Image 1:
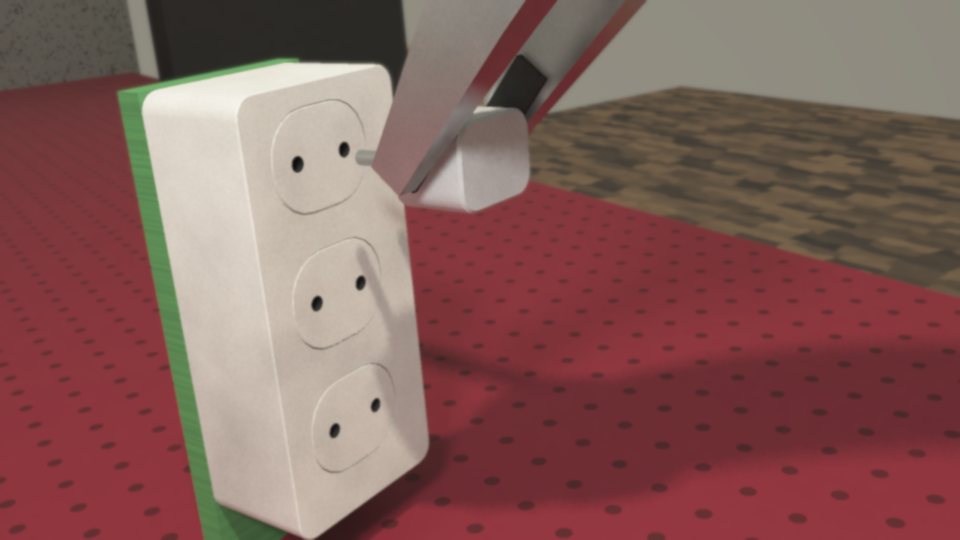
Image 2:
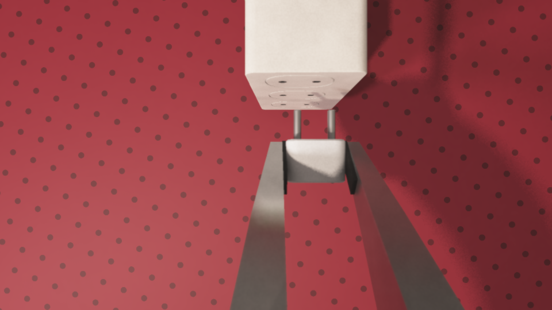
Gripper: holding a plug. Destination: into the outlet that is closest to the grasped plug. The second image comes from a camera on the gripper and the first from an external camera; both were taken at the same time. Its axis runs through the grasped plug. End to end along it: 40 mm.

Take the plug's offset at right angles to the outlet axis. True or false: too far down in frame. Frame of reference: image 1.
False
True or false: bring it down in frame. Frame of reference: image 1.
True
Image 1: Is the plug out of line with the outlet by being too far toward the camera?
No
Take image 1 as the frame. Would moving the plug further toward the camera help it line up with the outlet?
Yes
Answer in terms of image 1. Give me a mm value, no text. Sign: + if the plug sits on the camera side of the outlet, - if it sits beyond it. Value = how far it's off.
-7.6
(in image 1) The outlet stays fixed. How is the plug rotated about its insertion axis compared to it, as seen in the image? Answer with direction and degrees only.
clockwise 1.5 degrees
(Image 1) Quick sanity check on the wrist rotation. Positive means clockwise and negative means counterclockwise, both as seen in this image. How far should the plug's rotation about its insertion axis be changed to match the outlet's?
-1.5°
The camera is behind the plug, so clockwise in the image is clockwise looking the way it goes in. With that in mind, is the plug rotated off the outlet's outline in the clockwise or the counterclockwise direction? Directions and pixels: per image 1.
It's rotated off in the clockwise direction.
